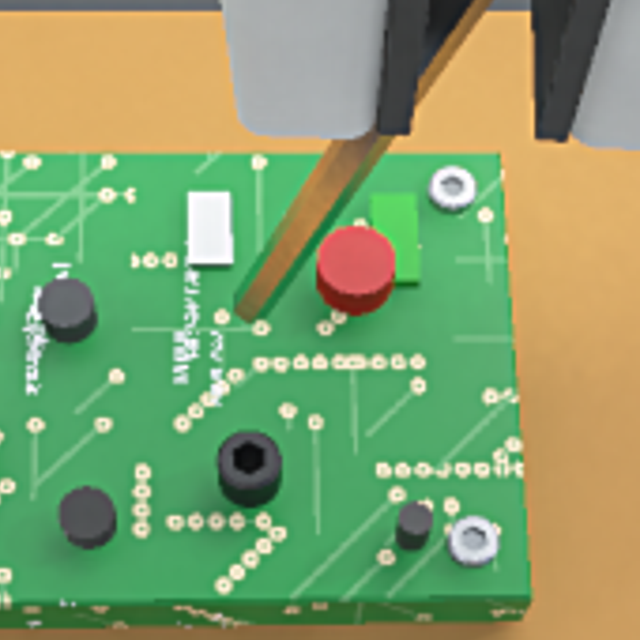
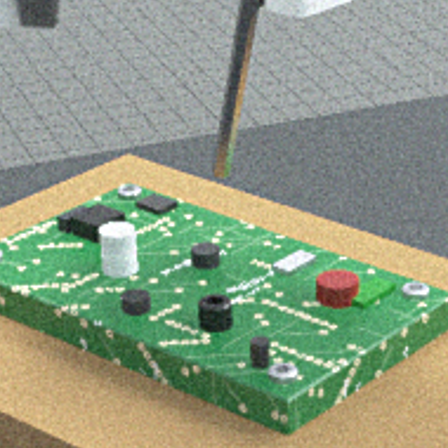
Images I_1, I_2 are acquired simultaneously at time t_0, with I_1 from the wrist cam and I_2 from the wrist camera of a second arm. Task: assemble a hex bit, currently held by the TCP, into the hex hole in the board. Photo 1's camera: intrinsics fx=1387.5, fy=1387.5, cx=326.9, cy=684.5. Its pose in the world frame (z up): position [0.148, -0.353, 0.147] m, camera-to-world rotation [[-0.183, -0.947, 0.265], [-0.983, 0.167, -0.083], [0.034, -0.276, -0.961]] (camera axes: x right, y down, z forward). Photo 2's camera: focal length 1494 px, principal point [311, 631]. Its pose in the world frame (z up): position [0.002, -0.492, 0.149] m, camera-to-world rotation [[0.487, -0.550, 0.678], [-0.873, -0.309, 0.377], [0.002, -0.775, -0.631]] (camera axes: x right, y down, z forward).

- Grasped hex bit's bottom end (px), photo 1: [249, 307]
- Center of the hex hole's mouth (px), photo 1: [249, 457]
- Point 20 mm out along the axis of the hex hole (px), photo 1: [244, 347]
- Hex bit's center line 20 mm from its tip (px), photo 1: [340, 173]
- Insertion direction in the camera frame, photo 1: [-0.03, 0.28, 0.96]
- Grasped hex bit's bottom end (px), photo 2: [220, 173]
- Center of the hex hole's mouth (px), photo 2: [214, 300]
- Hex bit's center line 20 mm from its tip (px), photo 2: [238, 69]
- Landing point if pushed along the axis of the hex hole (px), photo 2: [224, 297]
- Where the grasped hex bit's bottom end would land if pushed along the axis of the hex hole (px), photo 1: [254, 437]

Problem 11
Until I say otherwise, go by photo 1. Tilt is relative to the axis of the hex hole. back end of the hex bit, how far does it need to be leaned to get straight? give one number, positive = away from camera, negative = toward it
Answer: +6°

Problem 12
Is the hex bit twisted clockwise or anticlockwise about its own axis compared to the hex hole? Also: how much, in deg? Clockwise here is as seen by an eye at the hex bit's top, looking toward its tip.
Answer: Hard to tell from this view: probably between 23° clockwise and 6° anticlockwise. A closer look or another angle would help.

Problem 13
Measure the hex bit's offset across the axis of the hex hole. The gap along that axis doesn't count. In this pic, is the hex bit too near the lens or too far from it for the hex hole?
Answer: Too far

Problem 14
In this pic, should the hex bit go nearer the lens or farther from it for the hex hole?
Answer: Nearer
